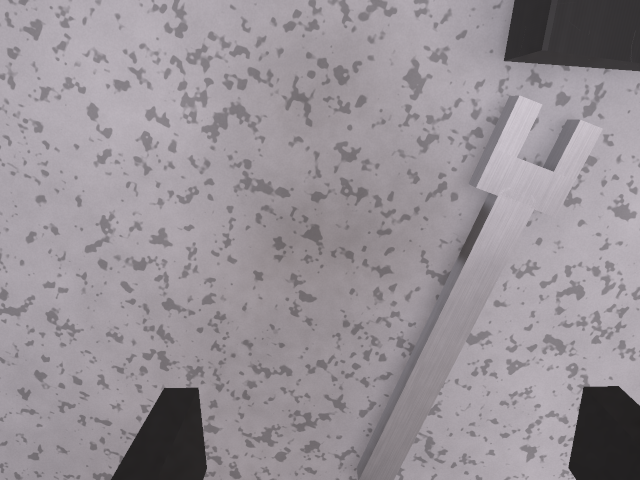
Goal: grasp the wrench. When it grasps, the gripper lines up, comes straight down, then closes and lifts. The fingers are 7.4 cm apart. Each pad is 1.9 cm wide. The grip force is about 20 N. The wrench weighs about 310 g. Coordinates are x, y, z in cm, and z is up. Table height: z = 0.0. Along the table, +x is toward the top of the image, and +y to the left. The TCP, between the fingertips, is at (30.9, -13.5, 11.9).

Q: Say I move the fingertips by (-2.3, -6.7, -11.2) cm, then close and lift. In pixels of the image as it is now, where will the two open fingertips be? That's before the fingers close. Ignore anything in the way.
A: (415, 301) and (576, 300)

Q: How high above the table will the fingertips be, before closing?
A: 0.7 cm

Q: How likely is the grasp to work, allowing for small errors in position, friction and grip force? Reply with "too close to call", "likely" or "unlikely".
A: likely

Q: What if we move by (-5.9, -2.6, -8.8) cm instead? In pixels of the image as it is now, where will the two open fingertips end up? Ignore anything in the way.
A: (326, 398) and (497, 397)

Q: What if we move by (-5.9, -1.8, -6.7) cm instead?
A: (307, 434) and (498, 433)

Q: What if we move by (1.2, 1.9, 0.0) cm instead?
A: (99, 375) and (483, 374)

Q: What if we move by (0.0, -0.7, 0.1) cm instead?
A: (236, 430) and (611, 430)
